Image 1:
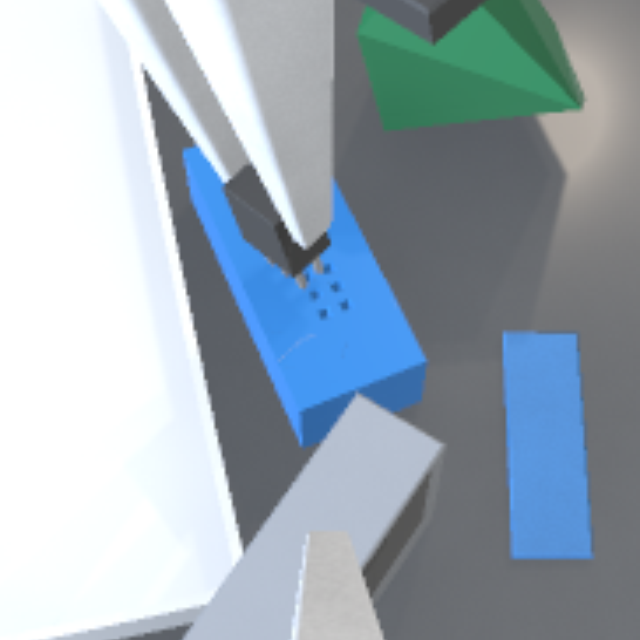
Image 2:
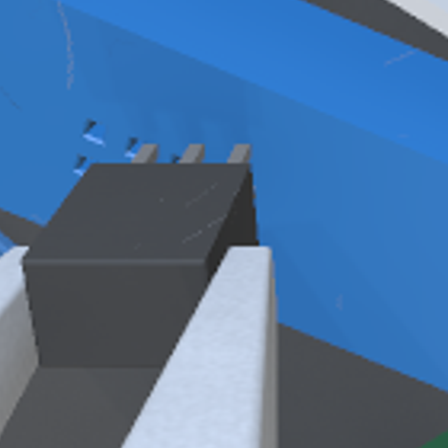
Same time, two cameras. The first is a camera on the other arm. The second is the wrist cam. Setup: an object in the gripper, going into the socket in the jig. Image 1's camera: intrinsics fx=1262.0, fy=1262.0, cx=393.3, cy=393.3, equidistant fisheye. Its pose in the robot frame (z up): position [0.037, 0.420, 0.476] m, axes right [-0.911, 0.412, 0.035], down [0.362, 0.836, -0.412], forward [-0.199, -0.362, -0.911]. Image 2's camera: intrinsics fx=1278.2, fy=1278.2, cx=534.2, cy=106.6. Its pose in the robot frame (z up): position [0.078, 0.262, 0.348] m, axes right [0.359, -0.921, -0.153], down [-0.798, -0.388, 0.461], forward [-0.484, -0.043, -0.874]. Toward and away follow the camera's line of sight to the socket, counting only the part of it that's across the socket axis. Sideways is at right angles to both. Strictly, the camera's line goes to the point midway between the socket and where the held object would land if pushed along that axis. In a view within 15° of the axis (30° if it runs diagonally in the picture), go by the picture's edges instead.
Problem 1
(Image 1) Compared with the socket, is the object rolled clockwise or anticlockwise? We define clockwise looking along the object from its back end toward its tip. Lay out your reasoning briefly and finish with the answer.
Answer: Across its tip, its midline runs from [285, 276] to [306, 256]
Matched to the socket, that would run from [282, 272] to [309, 260]
So it's rolled about 22° anticlockwise
Answer: anticlockwise
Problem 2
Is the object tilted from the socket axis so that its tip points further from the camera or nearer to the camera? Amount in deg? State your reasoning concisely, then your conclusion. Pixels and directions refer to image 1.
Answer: Tip at [295, 266]
20 mm back along its center line: [276, 214]
If it were straight, that would be at [292, 218]
The difference has a component of 4.7 px further from the camera
At about 4.05 px/mm, that's 4.7 / 4.05 = 1.2 mm
Its back end leans asin(1.2 / 20) = 3° that way, so its tip points nearer to the camera
Answer: nearer, 3°
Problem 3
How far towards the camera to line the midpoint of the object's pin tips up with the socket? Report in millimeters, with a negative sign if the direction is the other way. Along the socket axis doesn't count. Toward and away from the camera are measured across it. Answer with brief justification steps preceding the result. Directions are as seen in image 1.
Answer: Image 1: tip at [295, 266], socket at [326, 290]
Image 2: tip at [200, 170], socket at [132, 167]
Let g be the gap along the axis, d the offset away from image 1's camera, and s the offset to the right in image 1
s ≈ -6.5 mm
In image 1 it looks 5.5 mm out along the axis: 0.49 g + 0.87 d + 0.02 s = 5.5
In image 2 it looks -4.1 mm out along the axis: 0.64 g + 0.01 d + 0.77 s = -4.1
Solving: g = 1.3 mm, d = 5.7 mm
Answer: 5.7
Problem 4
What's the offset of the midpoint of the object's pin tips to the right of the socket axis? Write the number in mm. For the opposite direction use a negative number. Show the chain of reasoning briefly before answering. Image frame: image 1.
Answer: Tip at [295, 266], socket at [326, 290]
Gap along the axis ≈ 1.3 mm
Pushed straight in, it lands at [296, 269]
Its miss has a component of 29.4 px to the left
Scale that way ≈ 4.52 px/mm
Offset = 29.4 / 4.52 = 6.5 mm
Answer: -6.5
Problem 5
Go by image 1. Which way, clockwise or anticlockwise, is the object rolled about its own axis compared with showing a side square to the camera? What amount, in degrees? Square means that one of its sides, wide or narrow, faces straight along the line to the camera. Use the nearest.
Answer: anticlockwise, 27°
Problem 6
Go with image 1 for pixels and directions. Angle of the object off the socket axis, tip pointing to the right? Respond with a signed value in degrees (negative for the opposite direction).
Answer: 9
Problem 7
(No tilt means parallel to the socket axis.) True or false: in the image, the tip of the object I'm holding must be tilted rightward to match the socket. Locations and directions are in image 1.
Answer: False
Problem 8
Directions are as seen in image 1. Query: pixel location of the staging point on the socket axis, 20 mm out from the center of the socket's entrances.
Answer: [325, 243]
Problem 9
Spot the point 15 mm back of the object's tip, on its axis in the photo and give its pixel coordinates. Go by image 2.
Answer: [163, 236]
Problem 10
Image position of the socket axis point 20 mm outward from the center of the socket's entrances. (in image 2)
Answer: [46, 268]
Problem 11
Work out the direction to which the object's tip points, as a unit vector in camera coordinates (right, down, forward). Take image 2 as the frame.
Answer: [0.00, -0.39, 0.92]
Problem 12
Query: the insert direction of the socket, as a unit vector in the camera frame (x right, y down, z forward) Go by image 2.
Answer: [0.15, -0.46, 0.87]
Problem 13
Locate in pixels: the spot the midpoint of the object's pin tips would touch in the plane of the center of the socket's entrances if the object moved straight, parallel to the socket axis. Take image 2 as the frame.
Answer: [204, 164]
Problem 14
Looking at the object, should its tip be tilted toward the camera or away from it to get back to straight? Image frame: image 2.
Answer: toward
